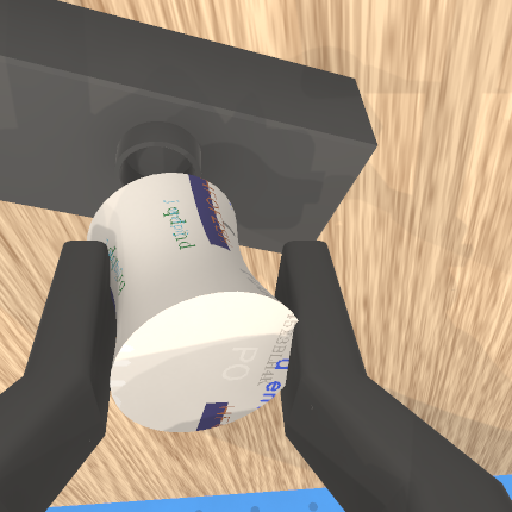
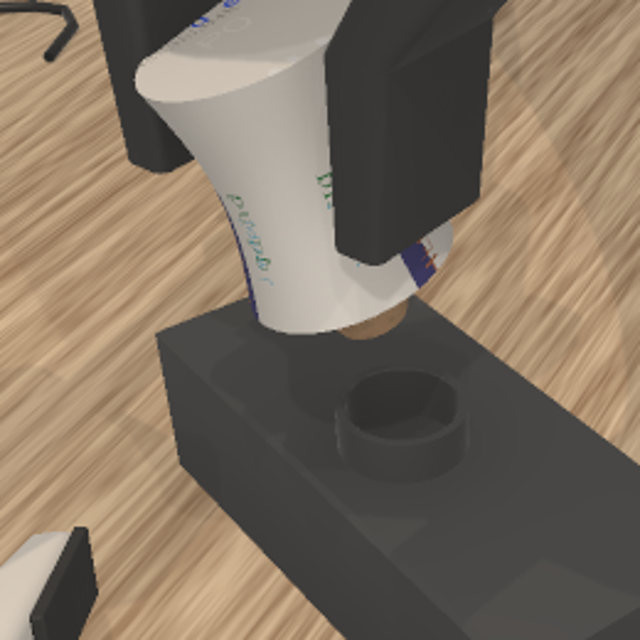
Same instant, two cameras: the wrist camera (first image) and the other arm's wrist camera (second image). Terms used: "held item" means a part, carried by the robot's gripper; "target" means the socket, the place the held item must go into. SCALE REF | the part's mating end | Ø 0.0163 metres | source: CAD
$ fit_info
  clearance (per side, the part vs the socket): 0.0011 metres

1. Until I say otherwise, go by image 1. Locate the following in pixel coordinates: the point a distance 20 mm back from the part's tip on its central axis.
x=174, y=271
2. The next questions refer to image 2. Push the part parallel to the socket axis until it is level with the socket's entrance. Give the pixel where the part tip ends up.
x=378, y=418
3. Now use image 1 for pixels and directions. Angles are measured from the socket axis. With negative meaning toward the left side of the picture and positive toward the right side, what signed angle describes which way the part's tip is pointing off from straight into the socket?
-13.2°
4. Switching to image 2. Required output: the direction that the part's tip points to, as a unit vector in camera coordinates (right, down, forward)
[0.31, 0.67, 0.67]
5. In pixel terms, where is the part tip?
x=373, y=317
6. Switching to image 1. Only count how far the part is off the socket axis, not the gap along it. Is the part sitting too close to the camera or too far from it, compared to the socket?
Too close
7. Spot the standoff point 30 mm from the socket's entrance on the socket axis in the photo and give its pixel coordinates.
x=151, y=269
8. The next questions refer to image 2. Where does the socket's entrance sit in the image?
x=402, y=402
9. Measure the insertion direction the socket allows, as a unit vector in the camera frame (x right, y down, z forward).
[-0.01, 0.71, 0.70]
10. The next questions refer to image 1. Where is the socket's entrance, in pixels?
x=157, y=176
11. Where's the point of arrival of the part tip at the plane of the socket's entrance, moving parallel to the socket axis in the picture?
x=158, y=159
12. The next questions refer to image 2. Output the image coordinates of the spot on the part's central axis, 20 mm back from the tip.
x=323, y=203
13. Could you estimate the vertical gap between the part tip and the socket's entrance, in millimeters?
19.1
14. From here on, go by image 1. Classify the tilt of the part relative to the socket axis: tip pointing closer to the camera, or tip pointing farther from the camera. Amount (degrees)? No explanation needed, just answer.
12.9° farther
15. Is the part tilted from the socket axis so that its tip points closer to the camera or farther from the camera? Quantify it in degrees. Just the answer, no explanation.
12.9° farther
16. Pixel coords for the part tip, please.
x=154, y=215
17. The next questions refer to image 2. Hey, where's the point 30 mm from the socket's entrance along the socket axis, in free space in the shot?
x=396, y=239
